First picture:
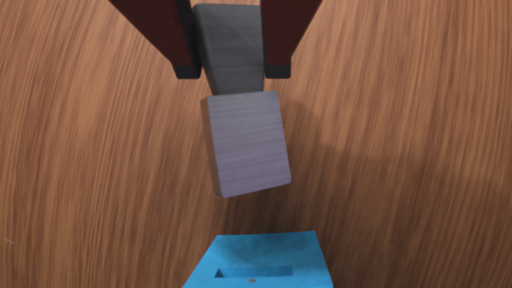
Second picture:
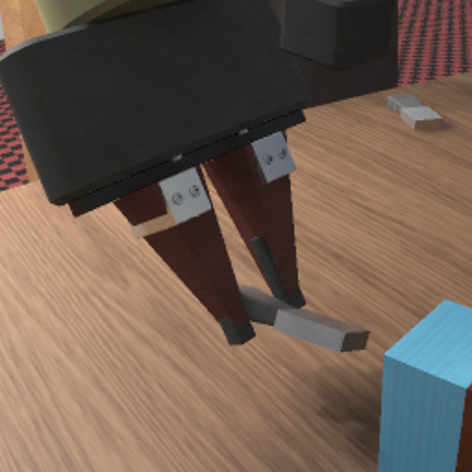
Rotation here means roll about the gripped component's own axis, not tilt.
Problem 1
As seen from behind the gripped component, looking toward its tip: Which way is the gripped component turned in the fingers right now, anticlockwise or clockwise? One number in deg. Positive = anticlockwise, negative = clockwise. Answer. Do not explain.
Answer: 30

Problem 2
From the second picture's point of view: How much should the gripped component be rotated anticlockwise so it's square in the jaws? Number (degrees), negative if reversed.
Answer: 30

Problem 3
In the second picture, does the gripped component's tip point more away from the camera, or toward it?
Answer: Toward
